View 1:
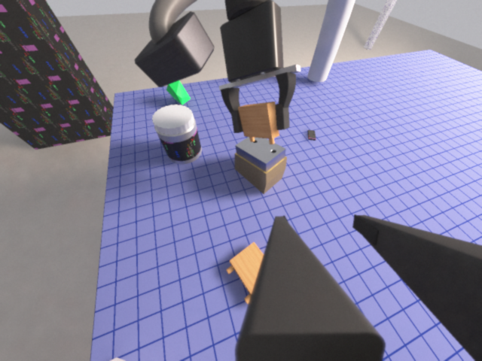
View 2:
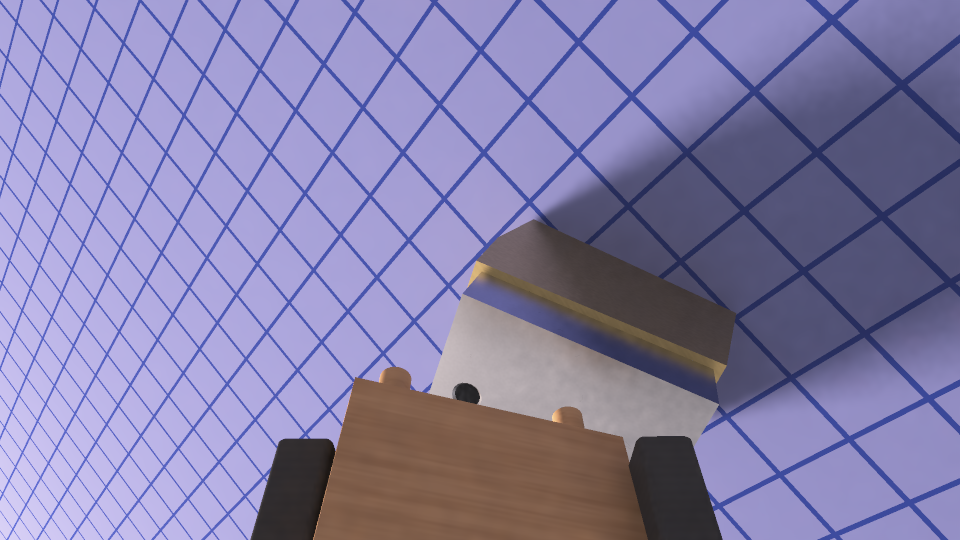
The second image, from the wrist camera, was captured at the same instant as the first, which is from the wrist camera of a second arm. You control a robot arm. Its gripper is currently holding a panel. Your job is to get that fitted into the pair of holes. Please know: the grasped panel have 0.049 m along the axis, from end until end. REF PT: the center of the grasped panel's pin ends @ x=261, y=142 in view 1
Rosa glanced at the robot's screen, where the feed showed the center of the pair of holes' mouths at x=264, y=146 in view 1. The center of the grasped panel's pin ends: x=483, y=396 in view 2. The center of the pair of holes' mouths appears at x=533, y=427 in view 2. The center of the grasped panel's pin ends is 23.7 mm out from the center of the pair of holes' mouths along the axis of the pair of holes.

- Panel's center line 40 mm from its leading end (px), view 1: x=256, y=112
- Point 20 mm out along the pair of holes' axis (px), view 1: x=263, y=135
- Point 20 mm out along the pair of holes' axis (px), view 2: x=515, y=477
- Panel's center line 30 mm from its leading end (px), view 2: x=484, y=524
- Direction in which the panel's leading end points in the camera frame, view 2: [0.01, -0.54, 0.84]
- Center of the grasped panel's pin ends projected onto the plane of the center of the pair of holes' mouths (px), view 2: x=509, y=346
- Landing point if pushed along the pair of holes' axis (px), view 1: x=261, y=155
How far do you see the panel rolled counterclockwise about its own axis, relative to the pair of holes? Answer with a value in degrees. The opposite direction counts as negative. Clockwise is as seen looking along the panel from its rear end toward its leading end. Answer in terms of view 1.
-1
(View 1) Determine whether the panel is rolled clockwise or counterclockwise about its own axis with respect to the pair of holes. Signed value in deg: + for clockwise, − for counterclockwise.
+1
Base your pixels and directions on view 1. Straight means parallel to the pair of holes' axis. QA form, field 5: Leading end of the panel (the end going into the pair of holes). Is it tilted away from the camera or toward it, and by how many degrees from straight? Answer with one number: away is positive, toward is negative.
-19°
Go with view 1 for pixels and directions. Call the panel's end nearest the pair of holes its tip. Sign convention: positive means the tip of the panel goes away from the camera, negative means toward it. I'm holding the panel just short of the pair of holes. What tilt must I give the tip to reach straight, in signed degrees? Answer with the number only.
19
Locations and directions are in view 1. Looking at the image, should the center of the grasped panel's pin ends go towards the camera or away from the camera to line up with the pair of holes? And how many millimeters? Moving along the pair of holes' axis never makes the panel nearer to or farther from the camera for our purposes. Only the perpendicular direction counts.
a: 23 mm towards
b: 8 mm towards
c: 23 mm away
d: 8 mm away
c
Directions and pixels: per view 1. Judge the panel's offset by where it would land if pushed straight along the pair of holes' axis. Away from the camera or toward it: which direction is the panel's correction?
Away from the camera.
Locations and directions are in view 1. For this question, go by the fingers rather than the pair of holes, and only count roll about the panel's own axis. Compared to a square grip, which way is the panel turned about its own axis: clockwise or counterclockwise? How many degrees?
Clockwise, 18 degrees
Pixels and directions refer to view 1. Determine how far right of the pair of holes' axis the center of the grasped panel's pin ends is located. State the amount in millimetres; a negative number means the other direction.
-3
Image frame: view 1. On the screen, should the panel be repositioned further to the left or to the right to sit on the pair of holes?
It should be repositioned further to the right.
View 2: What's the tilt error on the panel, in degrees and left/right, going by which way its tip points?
20° left
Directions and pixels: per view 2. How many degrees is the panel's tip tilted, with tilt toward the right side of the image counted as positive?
-20°
